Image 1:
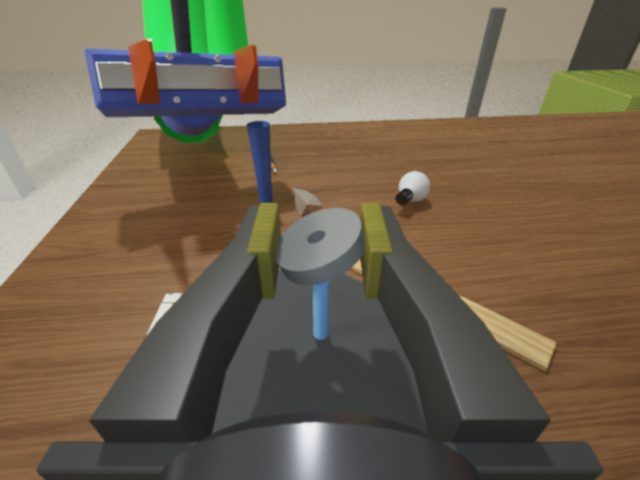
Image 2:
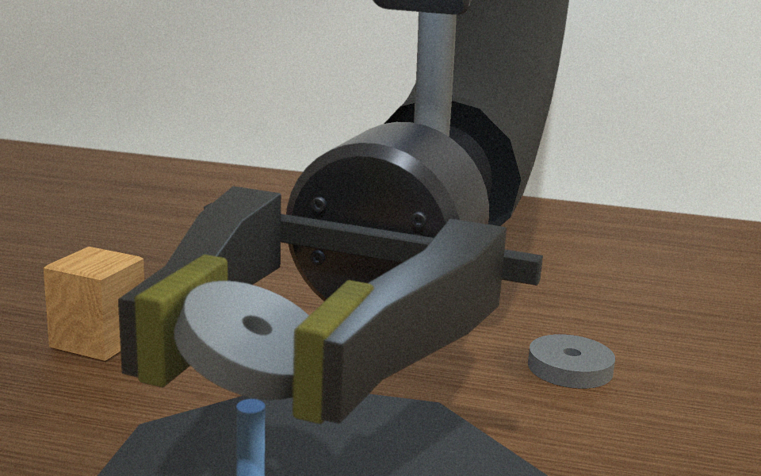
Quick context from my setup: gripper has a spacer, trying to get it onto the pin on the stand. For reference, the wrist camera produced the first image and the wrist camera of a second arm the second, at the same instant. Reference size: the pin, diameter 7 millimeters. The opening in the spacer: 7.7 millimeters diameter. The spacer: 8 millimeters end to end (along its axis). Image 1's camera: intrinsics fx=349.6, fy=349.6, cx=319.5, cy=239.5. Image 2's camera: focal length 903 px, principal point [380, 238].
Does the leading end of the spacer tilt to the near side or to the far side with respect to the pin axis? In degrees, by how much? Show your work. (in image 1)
Leading end at [323, 251]
10 mm back along its center line: [314, 232]
If it were straight, that would be at [323, 231]
The difference has a component of 0.3 px to the near side
At about 1.51 px/mm, that's 0.3 / 1.51 = 0.2 mm
Its back end leans asin(0.2 / 10) = 1° that way, so its leading end points to the far side
Answer: 1° to the far side

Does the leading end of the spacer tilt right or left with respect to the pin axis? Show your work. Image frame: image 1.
Leading end at [323, 251]
10 mm back along its center line: [314, 232]
If it were straight, that would be at [323, 231]
The difference has a component of 9.6 px left
At about 2.61 px/mm, that's 9.6 / 2.61 = 3.7 mm
Its back end leans asin(3.7 / 10) = 22° that way, so its leading end points right
Answer: Right

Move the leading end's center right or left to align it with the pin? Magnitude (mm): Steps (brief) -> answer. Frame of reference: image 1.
Leading end at [323, 251], pin at [320, 280]
Gap along the axis ≈ 15.2 mm
Pushed straight on, it lands at [323, 279]
Its miss has a component of 2.5 px right
Scale that way ≈ 2.36 px/mm
Offset = 2.5 / 2.36 = 1.1 mm
Answer: 1.1 mm left
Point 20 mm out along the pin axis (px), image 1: [321, 242]
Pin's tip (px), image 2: [250, 405]
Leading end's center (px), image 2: [246, 350]
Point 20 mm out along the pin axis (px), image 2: [251, 332]
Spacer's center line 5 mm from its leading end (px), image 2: [253, 334]
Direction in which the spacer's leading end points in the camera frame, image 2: [-0.40, 0.83, 0.39]
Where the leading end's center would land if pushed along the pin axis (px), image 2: [245, 406]

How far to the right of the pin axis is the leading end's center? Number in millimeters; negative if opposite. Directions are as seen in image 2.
-1.2

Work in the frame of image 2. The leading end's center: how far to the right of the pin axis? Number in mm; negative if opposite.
-1.2
